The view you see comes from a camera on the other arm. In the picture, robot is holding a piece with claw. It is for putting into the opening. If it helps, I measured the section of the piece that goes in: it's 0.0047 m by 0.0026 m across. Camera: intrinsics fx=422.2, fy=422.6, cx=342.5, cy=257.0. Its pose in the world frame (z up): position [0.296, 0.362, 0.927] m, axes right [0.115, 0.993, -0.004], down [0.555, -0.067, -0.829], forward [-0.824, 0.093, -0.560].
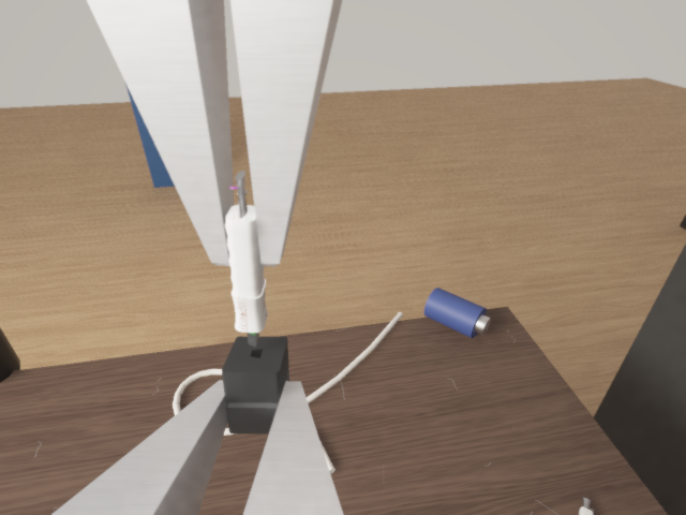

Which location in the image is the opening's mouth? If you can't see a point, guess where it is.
(256, 353)

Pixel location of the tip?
(253, 344)

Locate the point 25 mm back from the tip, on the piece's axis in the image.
(248, 278)

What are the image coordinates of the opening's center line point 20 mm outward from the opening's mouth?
(251, 293)

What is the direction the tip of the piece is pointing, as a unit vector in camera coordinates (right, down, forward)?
[-0.06, 0.83, 0.56]

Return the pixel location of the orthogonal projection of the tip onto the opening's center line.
(256, 347)

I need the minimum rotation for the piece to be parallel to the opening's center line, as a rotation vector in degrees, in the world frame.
[2, -13, 1]

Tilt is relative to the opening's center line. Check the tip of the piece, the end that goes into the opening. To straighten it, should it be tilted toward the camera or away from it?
Toward the camera

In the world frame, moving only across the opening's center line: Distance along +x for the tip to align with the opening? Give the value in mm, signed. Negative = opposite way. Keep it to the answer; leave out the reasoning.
+1.8

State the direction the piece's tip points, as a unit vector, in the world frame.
[0.00, -0.06, -1.00]

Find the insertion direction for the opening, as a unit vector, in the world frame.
[0.22, -0.03, -0.98]

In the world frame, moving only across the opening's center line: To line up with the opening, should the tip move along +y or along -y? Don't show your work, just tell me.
+y

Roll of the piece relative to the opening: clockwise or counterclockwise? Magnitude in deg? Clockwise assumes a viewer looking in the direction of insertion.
Hard to tell from this view: somewhere between 22.0° clockwise and 7.0° counterclockwise. I'd look again from closer, or from another side.

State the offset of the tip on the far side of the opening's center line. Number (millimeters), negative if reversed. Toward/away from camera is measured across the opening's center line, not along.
+1.9

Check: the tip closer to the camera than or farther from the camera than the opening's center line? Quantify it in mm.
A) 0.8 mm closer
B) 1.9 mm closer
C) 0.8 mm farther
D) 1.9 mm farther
D
